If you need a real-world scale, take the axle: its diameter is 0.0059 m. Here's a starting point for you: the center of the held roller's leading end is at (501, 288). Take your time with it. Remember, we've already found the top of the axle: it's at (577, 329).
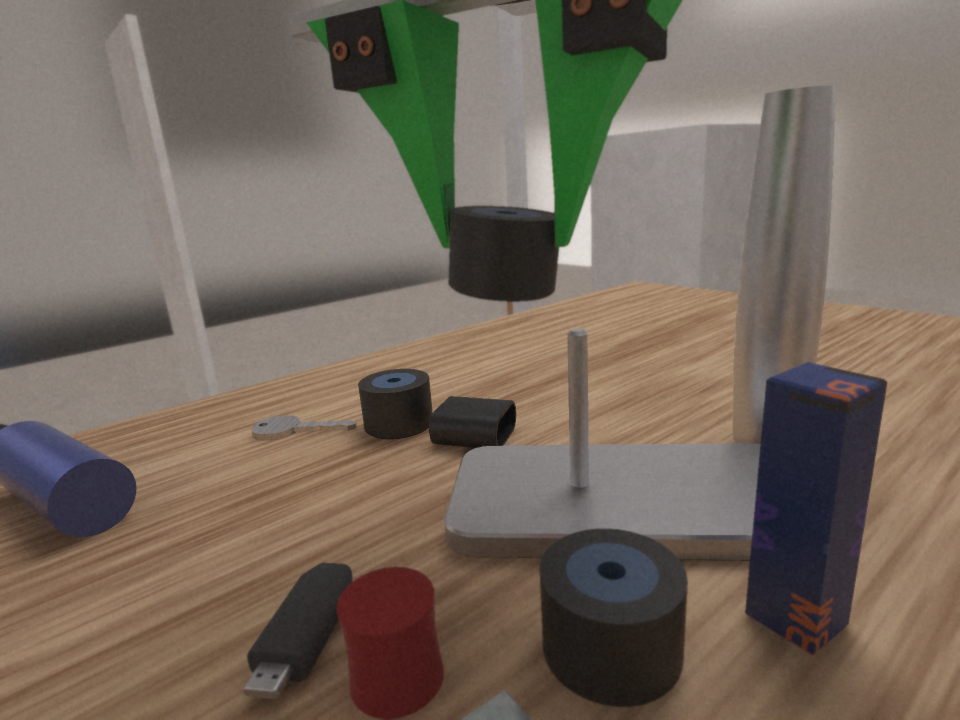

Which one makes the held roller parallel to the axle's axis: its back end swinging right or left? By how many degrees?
left, 7°
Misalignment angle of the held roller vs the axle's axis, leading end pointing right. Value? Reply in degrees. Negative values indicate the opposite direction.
-7
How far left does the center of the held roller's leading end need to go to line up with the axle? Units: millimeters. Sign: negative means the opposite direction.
-21.5
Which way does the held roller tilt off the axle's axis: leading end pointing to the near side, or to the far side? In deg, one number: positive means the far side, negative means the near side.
3
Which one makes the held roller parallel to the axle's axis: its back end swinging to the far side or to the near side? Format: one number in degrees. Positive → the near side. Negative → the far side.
-3
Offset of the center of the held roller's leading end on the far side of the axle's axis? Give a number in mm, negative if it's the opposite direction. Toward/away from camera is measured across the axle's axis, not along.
1.2
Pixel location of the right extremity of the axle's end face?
(583, 329)
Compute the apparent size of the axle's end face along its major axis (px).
13 px
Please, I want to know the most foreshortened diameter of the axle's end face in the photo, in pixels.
3 px
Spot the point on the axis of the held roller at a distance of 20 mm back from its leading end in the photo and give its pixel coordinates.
(506, 217)
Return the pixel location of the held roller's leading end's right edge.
(554, 292)
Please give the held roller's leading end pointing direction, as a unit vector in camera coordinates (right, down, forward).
[-0.05, 0.93, 0.36]
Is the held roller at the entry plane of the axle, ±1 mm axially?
no
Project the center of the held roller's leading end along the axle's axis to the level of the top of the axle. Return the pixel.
(503, 331)
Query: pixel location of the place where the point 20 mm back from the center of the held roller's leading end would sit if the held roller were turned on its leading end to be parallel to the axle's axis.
(497, 217)
